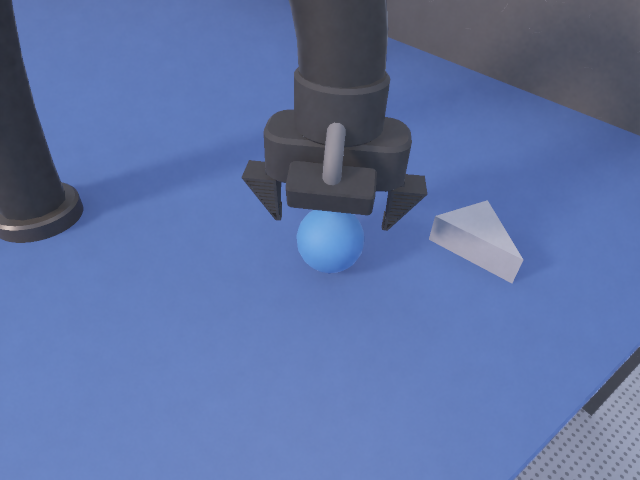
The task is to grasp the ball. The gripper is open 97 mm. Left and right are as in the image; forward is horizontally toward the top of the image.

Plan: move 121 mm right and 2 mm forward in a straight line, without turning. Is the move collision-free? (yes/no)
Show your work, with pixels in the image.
Path of the gripper's tip: (331, 222) to (454, 225)
Height above the table: 50 mm to 50 mm
After 22 mm, a finger hits the ball at (303, 220).
Answer: no
